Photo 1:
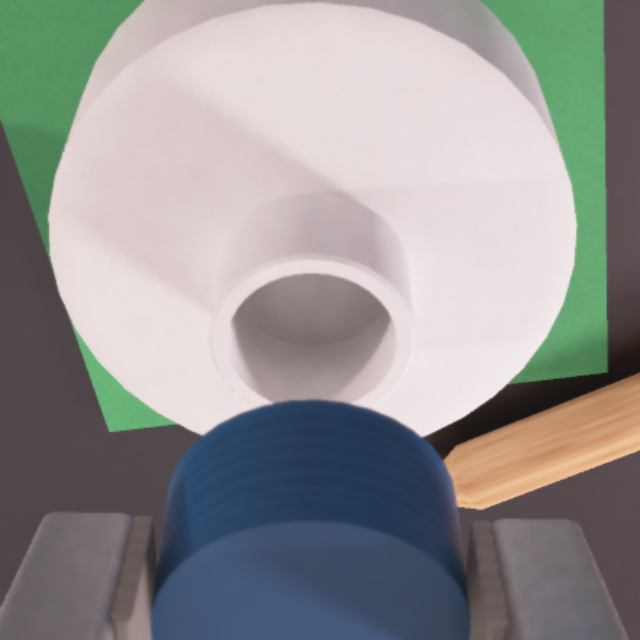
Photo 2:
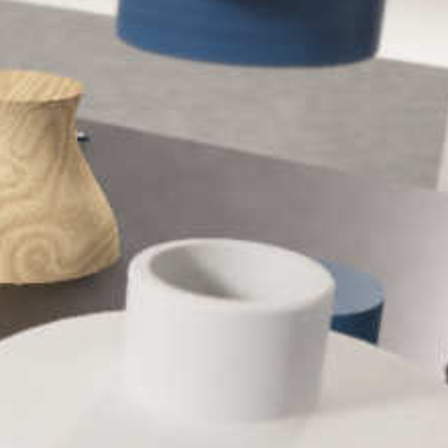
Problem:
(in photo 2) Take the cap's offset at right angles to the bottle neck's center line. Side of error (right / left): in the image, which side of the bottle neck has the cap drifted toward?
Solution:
Left
